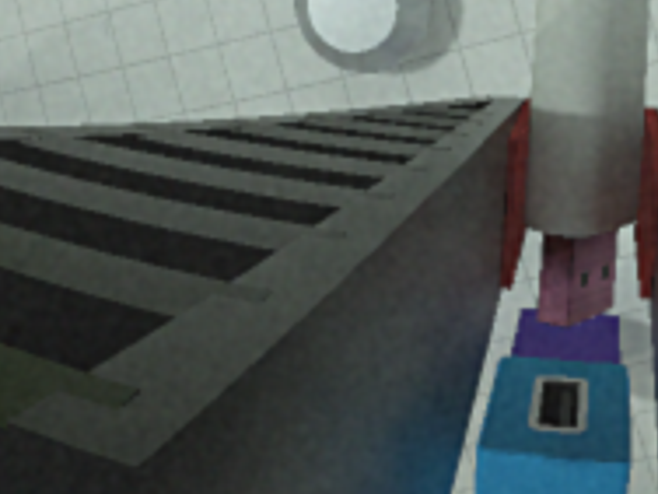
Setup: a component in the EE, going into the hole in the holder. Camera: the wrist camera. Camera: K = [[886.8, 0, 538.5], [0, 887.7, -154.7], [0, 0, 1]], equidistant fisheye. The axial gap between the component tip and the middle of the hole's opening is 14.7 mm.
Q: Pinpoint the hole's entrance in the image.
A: (559, 403)
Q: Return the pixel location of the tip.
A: (576, 315)
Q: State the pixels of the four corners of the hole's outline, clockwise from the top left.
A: (543, 379), (580, 382), (577, 428), (536, 425)
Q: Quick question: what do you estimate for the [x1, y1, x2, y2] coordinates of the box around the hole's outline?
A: [536, 379, 580, 428]
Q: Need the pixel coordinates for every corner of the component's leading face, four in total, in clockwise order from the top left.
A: (535, 322), (583, 303), (614, 309), (567, 329)
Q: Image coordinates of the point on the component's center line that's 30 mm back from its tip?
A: (591, 83)
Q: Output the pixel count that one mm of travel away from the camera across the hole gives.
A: 3.7
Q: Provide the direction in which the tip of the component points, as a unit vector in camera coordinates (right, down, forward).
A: [-0.06, 0.97, -0.25]
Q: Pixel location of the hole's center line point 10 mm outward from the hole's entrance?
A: (565, 339)
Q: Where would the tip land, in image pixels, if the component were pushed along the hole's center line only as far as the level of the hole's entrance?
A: (567, 411)
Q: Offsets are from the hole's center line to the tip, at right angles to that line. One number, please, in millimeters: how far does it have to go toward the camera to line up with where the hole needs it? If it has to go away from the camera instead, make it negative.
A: -2 mm
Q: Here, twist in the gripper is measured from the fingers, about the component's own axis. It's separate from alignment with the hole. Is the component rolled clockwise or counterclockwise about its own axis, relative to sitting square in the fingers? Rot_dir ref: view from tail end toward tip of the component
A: Clockwise
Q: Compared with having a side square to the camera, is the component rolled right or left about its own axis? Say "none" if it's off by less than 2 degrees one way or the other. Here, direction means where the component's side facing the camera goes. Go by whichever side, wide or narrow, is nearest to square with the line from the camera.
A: Left
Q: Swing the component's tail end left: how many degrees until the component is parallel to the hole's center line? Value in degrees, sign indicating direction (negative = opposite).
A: -1
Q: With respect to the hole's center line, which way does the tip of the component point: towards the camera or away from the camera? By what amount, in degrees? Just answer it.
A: Towards, 10 degrees
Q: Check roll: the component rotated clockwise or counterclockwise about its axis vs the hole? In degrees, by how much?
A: Clockwise, 28 degrees
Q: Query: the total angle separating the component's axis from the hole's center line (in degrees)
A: 10 degrees
